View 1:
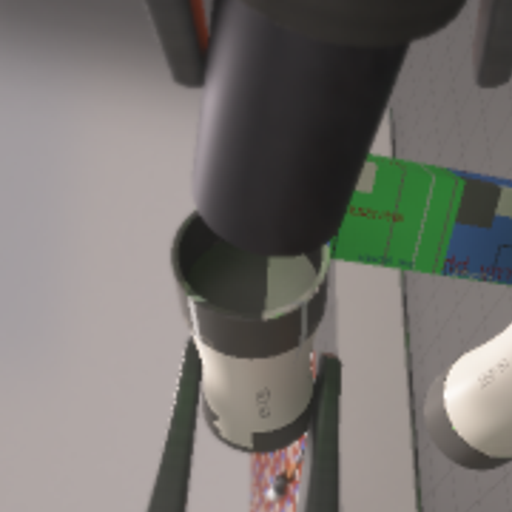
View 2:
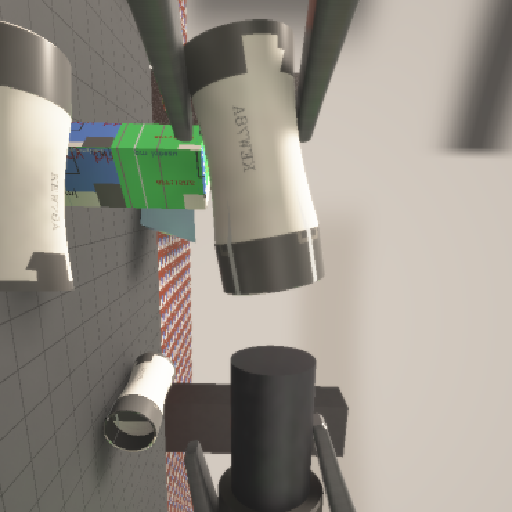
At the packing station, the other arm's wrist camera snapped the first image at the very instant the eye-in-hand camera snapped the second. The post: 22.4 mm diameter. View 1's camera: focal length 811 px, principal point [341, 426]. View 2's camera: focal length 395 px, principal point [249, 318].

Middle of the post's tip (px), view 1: [270, 193]
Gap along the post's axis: 19.6 mm
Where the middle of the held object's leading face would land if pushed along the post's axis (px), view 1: [270, 171]

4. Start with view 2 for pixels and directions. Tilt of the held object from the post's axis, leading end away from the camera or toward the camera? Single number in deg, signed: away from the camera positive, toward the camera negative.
1

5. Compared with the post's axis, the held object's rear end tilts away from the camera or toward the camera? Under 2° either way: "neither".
neither
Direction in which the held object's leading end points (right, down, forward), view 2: [0.18, 0.95, 0.25]
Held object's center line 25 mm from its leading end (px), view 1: [255, 332]
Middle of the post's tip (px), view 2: [272, 359]

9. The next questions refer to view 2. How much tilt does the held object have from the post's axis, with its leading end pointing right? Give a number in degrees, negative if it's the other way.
10

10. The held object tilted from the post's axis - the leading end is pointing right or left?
Right
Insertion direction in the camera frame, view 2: [-0.01, 0.97, 0.25]
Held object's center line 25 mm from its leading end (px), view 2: [257, 182]

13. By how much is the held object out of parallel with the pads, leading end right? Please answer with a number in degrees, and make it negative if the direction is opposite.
10
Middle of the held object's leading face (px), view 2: [274, 282]

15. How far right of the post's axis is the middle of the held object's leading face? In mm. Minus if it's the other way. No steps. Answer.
-0.2
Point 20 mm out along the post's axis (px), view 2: [274, 283]
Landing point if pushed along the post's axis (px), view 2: [272, 353]
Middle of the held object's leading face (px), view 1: [250, 252]

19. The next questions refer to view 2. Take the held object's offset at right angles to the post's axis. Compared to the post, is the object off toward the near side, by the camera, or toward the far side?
Toward the far side, 4.1 mm.

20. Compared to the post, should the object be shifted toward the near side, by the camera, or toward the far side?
Toward the near side, 4.1 mm.

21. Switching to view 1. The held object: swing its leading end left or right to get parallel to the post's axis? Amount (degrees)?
Right, 10°

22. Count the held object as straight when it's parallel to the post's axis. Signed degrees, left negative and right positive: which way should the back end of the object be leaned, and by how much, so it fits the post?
-10°
